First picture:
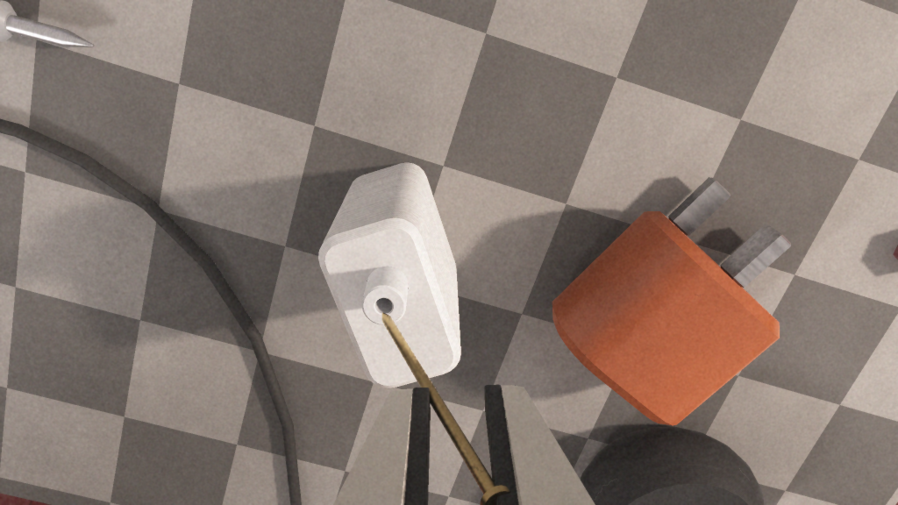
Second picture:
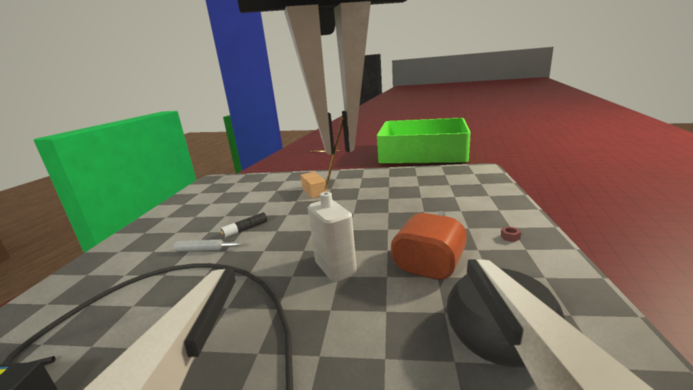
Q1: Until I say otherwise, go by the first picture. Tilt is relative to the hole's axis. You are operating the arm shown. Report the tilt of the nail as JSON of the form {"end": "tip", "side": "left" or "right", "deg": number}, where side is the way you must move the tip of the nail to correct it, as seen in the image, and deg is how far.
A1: {"end": "tip", "side": "right", "deg": 19}
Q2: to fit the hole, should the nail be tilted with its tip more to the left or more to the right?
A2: right
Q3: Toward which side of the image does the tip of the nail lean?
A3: Left
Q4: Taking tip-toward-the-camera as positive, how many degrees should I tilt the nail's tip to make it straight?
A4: 5 degrees
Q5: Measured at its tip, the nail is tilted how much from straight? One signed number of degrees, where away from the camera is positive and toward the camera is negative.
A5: +5°
